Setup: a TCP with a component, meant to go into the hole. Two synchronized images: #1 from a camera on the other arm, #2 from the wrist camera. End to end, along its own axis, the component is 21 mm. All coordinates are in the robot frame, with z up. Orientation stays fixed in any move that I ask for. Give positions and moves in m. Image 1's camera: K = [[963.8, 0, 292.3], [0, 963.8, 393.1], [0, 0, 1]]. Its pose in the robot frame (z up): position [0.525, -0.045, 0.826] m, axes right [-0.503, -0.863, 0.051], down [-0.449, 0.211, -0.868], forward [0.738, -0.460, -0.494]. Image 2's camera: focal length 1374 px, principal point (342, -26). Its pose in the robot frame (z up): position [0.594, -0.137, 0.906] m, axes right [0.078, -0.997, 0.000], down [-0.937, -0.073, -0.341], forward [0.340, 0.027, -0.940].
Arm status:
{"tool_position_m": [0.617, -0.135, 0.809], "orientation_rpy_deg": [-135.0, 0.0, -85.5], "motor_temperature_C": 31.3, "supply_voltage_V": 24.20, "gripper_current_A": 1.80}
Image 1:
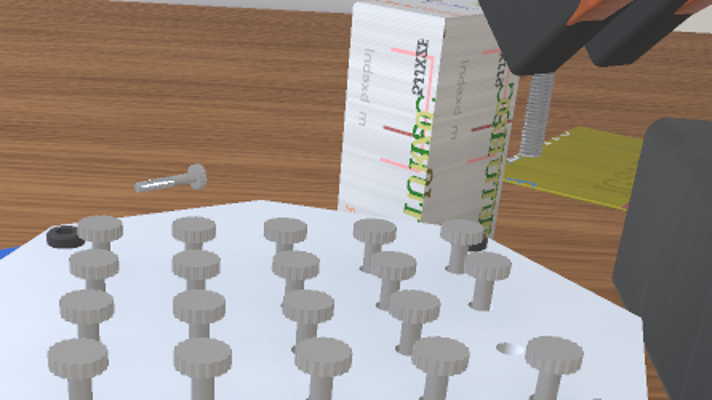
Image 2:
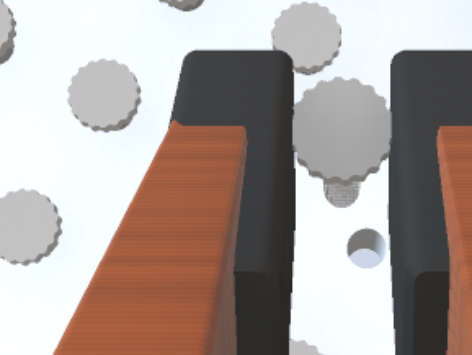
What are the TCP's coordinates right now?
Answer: [0.617, -0.135, 0.809]
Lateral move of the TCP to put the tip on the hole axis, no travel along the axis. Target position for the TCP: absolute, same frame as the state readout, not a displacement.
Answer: [0.617, -0.138, 0.809]
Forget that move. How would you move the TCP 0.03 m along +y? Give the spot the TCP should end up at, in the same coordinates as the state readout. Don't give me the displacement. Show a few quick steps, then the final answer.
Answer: Now at [0.617, -0.135, 0.809]
Move by [0.000, 0.030, 0.000]
x: 0.617 + 0.000 = 0.617
y: -0.135 + 0.030 = -0.105
z: 0.809 + 0.000 = 0.809
Answer: [0.617, -0.105, 0.809]
